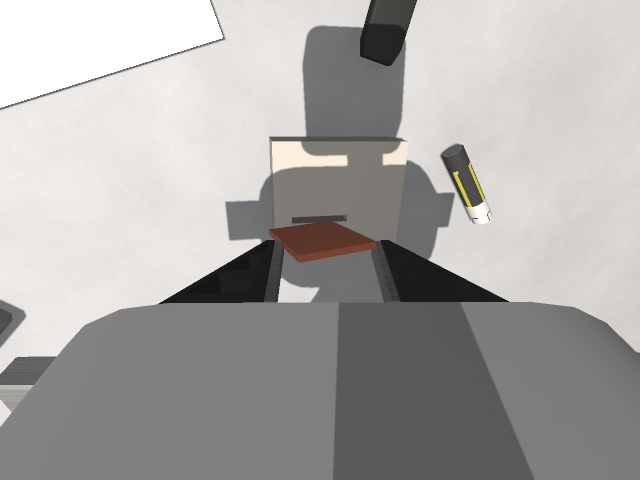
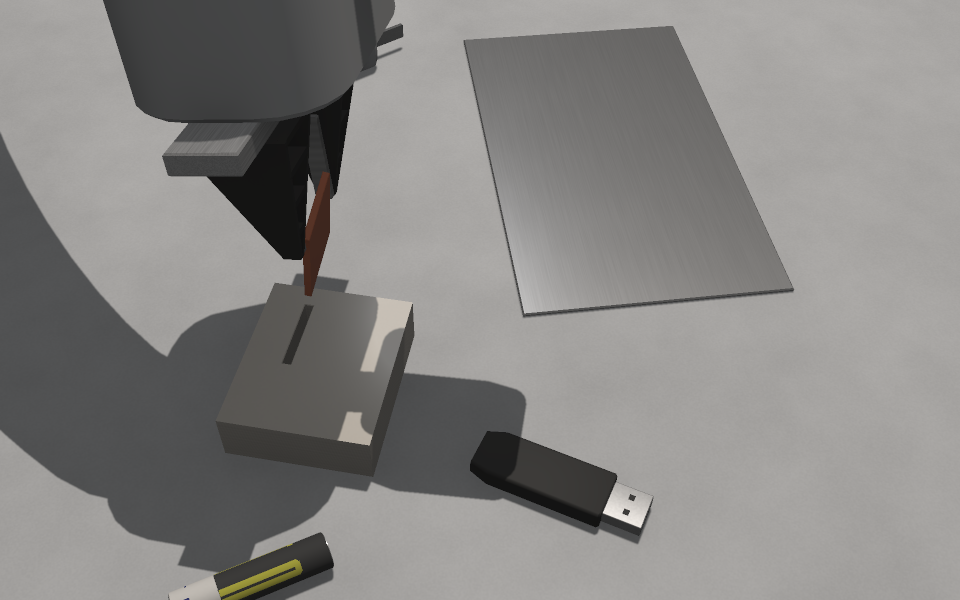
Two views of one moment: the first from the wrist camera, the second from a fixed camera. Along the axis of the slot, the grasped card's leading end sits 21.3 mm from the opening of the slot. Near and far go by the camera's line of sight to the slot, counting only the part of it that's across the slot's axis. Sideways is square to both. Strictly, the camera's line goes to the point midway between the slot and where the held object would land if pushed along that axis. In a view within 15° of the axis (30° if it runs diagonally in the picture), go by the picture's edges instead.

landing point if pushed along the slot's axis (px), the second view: (324, 308)
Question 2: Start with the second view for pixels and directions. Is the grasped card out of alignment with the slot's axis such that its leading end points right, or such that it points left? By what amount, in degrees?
left, 3°
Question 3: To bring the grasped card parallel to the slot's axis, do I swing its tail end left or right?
left
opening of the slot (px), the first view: (320, 219)
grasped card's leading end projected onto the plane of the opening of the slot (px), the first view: (293, 208)
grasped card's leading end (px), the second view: (317, 263)
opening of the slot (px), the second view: (298, 333)
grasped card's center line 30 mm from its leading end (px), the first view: (337, 249)
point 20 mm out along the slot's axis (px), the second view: (290, 291)
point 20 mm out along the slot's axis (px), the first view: (330, 237)
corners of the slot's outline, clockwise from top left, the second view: (304, 304), (313, 305), (290, 364), (281, 362)
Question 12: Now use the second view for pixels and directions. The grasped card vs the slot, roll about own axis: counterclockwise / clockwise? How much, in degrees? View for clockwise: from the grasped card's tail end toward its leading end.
counterclockwise, 2°
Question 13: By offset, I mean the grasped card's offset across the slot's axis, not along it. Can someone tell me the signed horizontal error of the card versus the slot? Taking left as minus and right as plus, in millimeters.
+10 mm
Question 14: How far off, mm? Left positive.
-10 mm
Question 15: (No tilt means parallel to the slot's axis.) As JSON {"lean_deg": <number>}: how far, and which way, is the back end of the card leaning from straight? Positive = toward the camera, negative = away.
{"lean_deg": 14}
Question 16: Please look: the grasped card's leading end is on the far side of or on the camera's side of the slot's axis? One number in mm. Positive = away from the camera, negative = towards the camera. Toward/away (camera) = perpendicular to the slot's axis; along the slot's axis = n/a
+9
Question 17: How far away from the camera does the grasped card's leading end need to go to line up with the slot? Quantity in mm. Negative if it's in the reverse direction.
-9
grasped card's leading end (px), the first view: (301, 227)
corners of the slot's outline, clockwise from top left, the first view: (291, 217), (347, 215), (347, 221), (292, 223)
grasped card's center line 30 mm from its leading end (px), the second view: (316, 209)
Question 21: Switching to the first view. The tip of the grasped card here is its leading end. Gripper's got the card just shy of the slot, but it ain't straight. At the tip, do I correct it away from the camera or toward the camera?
Toward
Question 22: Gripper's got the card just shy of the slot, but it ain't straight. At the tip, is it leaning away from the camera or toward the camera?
Away
